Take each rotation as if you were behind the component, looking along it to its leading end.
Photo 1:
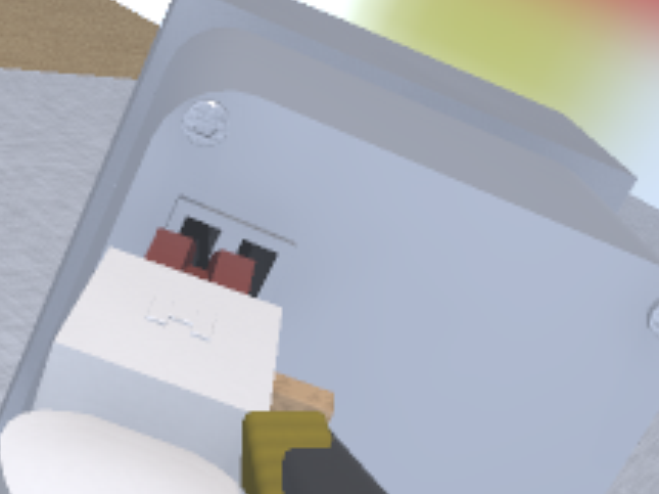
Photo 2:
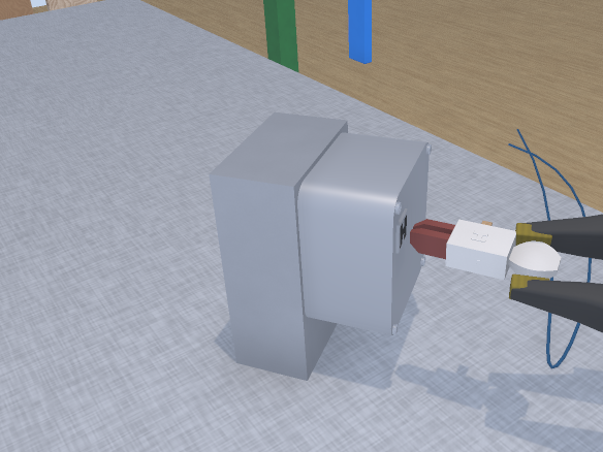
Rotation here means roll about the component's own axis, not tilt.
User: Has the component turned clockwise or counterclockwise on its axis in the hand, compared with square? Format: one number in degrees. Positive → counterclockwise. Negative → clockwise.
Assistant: -17
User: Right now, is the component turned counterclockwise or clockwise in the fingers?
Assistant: Clockwise
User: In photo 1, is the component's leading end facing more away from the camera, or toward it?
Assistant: Away
